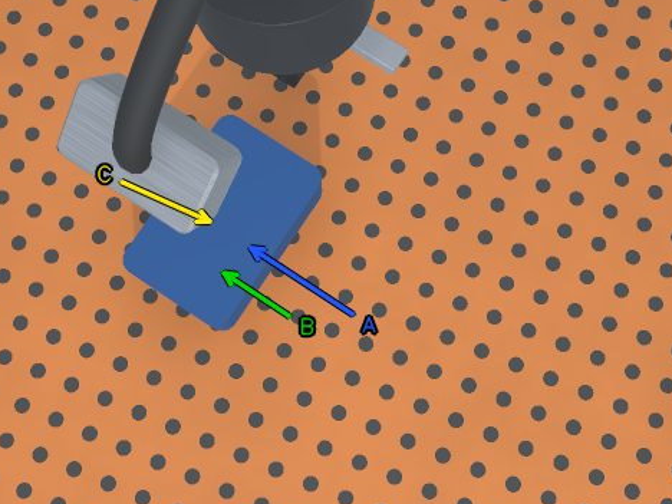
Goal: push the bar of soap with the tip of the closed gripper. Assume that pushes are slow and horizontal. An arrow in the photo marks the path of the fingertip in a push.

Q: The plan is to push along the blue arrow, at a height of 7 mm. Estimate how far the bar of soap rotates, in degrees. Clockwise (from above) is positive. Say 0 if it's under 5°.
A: 0
